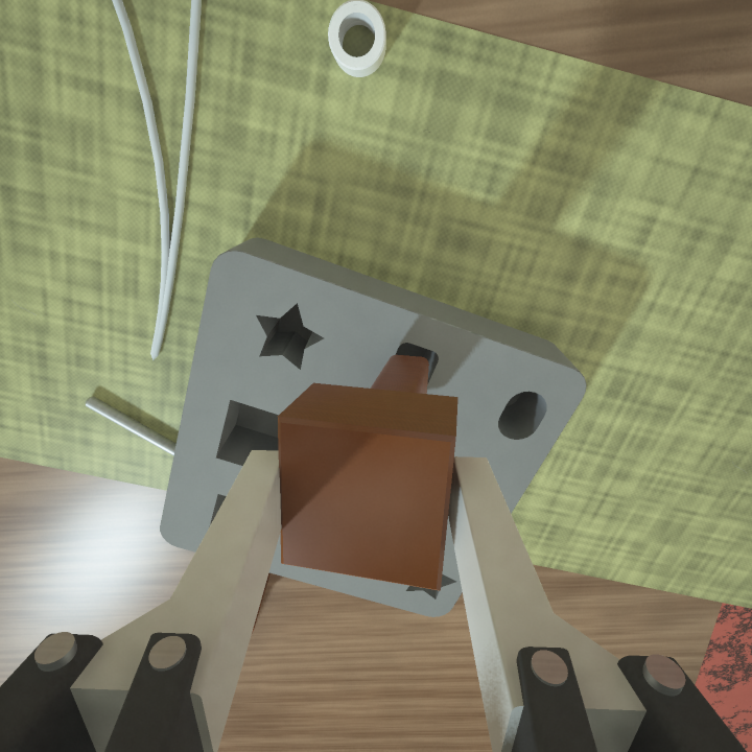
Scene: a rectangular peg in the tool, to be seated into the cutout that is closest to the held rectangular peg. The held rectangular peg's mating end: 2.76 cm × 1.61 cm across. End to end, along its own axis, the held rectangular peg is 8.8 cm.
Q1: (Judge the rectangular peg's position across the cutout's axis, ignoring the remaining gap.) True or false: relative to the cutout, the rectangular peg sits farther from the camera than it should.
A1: True

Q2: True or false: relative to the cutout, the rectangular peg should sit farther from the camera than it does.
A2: False

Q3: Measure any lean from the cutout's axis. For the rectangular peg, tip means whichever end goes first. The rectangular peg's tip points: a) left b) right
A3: b

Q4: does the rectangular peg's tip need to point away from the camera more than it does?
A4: no

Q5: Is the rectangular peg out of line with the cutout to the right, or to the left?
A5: left

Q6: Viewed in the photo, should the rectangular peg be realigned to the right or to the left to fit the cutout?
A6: Right

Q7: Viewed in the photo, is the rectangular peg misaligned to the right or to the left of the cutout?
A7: Left

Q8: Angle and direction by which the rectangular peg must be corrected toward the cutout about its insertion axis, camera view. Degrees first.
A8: 18° clockwise

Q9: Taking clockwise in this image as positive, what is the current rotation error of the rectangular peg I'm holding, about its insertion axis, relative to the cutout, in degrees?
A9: -18°
